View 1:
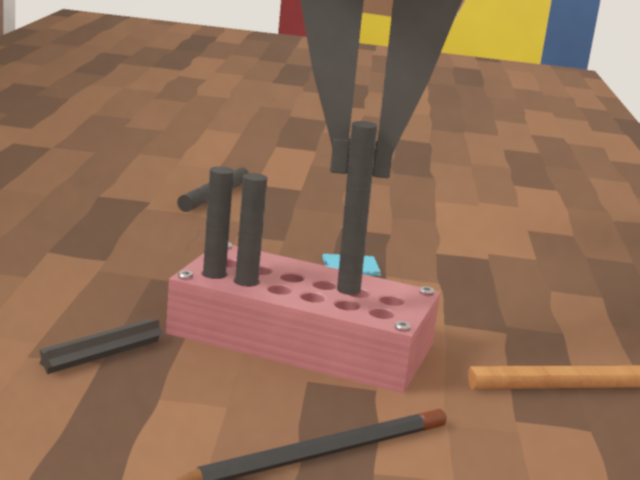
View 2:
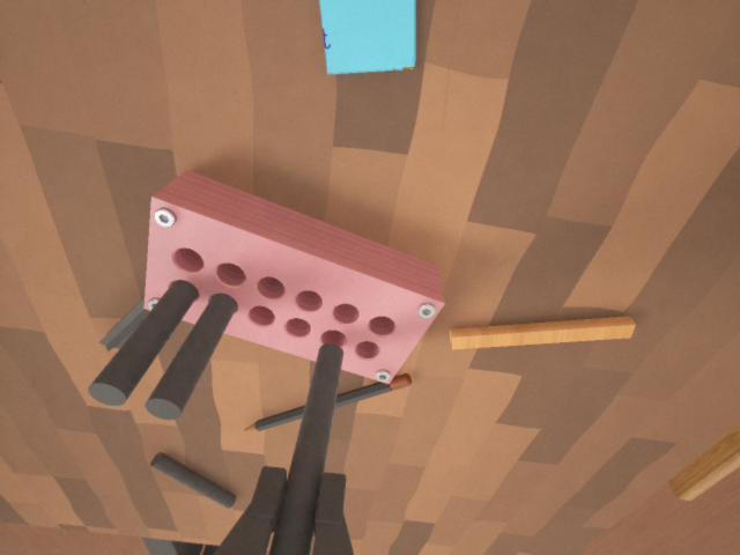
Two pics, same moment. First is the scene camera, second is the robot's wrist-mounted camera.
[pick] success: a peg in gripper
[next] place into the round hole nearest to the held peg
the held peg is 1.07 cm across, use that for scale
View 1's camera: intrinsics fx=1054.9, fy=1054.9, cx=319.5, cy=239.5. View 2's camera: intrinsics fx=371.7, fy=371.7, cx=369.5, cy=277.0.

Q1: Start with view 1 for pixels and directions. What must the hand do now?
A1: It's lined up and straight, so guide it straight in.
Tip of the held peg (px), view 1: (348, 290)
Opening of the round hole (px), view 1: (347, 304)
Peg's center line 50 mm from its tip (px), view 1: (359, 181)
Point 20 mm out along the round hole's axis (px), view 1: (352, 262)
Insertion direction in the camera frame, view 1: [-0.10, 0.93, 0.35]
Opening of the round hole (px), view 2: (333, 340)
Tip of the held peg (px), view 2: (331, 352)
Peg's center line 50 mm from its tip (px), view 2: (306, 472)
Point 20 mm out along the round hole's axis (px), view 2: (326, 376)
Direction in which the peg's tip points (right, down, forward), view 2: [0.07, -0.59, 0.81]
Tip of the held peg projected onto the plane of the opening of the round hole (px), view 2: (333, 340)
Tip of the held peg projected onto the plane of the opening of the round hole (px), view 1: (347, 304)
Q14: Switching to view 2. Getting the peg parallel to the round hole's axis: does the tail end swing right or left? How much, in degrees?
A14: Right, 1 degree
